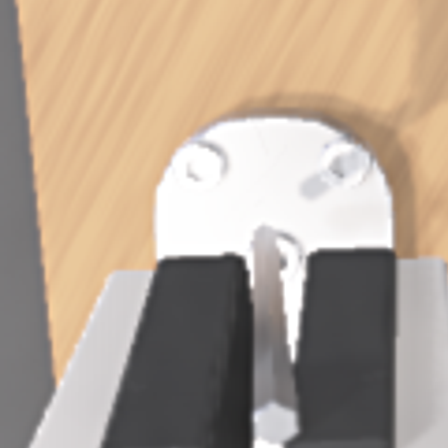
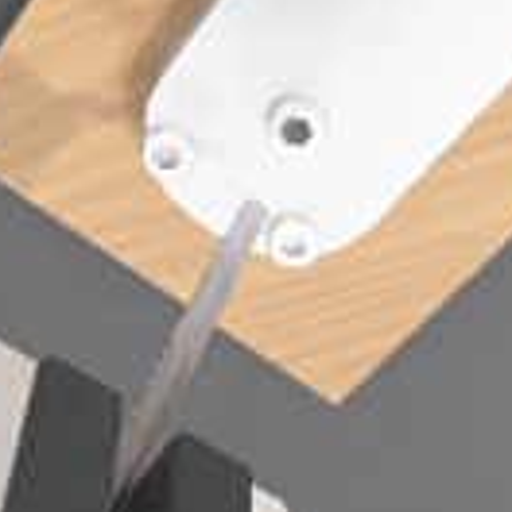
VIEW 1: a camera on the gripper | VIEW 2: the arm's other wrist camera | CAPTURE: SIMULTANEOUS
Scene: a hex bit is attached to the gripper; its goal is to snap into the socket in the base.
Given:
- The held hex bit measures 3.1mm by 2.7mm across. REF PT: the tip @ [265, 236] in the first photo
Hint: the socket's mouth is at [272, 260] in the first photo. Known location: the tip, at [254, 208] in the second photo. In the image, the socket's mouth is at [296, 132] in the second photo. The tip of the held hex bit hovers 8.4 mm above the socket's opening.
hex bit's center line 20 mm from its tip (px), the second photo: [195, 326]

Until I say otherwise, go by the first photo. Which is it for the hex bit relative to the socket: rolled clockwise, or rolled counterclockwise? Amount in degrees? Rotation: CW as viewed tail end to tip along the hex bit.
Unclear from this view: somewhere between 20 degrees clockwise and 12 degrees counterclockwise. A closer look or another angle would help.

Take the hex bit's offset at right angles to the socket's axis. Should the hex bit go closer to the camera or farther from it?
Farther

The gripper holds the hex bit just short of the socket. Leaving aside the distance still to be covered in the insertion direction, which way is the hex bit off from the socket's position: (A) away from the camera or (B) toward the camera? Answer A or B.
B
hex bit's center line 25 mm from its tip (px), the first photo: [268, 283]
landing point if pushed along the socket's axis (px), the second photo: [267, 166]

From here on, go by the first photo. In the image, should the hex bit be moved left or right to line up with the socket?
Right

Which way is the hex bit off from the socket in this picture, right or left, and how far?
Left, 1.4 mm

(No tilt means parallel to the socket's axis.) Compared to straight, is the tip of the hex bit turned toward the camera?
No

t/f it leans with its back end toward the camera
true

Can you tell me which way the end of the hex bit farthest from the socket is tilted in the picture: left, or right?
Right
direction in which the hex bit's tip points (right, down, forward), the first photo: [-0.16, -0.19, 0.97]
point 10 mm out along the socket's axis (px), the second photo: [282, 181]
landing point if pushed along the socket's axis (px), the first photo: [269, 217]
